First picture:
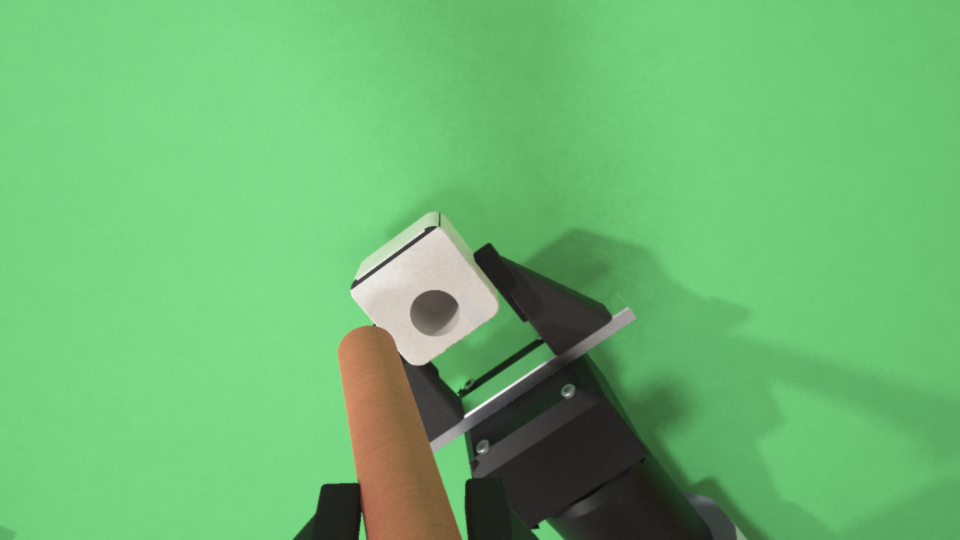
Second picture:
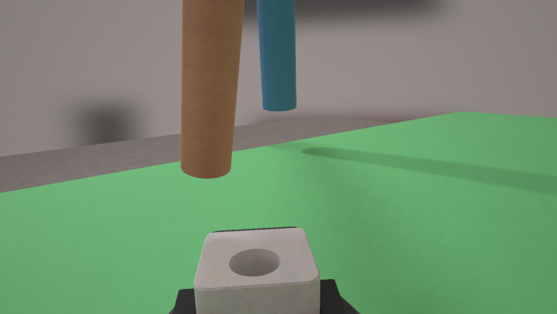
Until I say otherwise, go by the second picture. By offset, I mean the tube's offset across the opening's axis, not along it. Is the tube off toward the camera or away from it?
away

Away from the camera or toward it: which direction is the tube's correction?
Toward the camera.

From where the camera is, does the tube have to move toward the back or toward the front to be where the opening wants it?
front

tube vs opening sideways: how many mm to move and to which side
13 mm, right

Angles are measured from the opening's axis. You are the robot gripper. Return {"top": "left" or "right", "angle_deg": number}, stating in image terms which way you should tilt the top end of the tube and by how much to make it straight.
{"top": "left", "angle_deg": 7}

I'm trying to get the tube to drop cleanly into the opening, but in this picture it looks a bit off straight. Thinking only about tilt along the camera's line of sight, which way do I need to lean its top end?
Away from the camera
